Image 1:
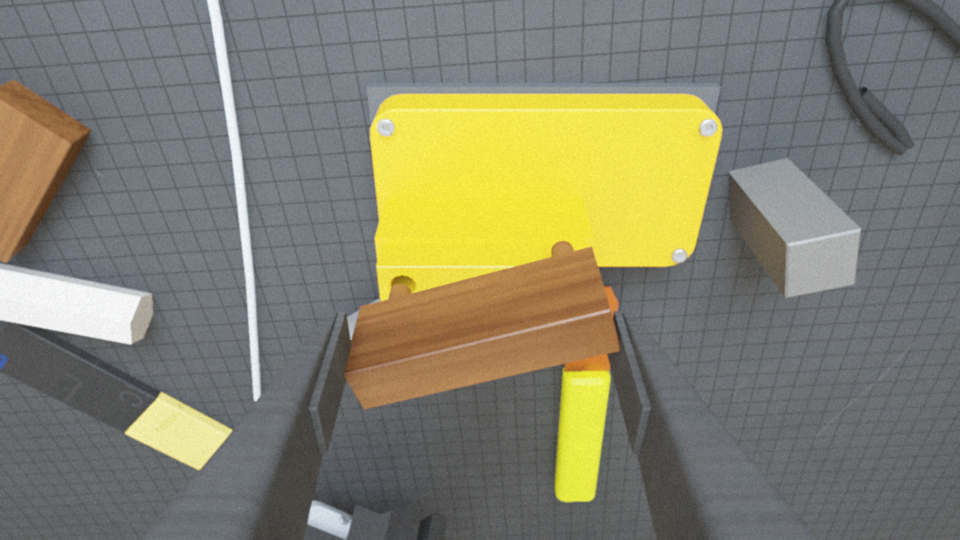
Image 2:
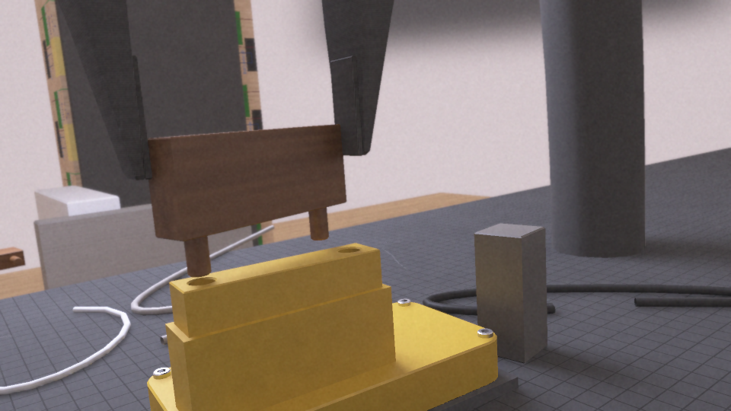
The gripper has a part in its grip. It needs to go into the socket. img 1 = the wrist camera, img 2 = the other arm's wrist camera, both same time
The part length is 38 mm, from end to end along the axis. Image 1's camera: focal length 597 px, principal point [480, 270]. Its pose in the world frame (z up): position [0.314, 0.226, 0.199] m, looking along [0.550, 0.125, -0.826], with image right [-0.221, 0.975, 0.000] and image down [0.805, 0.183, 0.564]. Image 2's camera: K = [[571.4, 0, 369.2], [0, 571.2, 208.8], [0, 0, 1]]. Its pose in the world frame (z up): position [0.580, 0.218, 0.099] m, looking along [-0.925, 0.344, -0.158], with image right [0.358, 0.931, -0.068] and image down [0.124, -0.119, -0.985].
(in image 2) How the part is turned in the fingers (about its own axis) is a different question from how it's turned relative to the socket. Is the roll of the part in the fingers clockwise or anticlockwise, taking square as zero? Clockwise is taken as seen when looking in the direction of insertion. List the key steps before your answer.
Across its leading end, its midline runs from [190, 277] to [326, 237]
Square in the fingers, that would run from [177, 273] to [341, 239]
So it's rolled about 18° anticlockwise
So: anticlockwise

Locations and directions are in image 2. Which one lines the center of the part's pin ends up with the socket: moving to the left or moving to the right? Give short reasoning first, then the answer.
Leading end at [266, 255], socket at [281, 264]
Gap along the axis ≈ 2.0 mm
Pushed straight in, it lands at [266, 261]
Its miss has a component of 13.9 px to the left
Scale that way ≈ 3.35 px/mm
Offset = 13.9 / 3.35 = 4.1 mm
So: right

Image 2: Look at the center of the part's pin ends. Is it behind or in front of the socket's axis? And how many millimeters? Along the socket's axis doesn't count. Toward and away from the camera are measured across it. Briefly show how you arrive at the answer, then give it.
Image 2: leading end at [266, 255], socket at [281, 264]
Image 1: leading end at [479, 270], socket at [484, 286]
Let g be the gap along the axis, d the offset away from image 2's camera, and s the offset to the right in image 2
s ≈ -4.1 mm
In image 2 it looks 3.3 mm out along the axis: 0.97 g + 0.24 d = 3.3
In image 1 it looks -4.5 mm out along the axis: 0.59 g - 0.74 d + 0.33 s = -4.5
Solving: g = 2.0 mm, d = 5.8 mm
So: behind, 5.8 mm

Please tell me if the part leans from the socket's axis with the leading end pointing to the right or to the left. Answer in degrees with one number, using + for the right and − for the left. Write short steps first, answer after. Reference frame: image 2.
Leading end at [266, 255]
30 mm back along its center line: [256, 157]
If it were straight, that would be at [256, 157]
The difference has a component of 0.0 px to the right
At about 3.41 px/mm, that's 0.0 / 3.41 = 0.0 mm
Its back end leans asin(0.0 / 30) = 0° that way
So: 0

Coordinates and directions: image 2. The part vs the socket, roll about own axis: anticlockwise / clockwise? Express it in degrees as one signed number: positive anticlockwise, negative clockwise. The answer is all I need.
18

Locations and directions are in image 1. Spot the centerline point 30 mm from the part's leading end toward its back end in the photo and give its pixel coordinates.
[479, 340]

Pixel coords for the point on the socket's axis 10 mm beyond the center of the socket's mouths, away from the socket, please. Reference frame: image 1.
[484, 307]

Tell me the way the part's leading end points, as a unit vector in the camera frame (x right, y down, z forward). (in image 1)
[0.00, -0.56, 0.83]

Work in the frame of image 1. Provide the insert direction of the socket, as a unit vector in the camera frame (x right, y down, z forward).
[0.00, -0.56, 0.83]

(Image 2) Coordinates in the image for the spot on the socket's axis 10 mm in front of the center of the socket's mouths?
[278, 231]

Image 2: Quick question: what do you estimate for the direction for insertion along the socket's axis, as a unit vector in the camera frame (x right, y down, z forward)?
[0.07, 0.99, 0.16]

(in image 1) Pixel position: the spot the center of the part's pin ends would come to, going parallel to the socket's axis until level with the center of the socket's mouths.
[479, 266]

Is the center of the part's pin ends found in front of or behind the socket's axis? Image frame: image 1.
in front

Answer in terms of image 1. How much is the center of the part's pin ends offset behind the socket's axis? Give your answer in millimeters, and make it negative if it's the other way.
-7.0
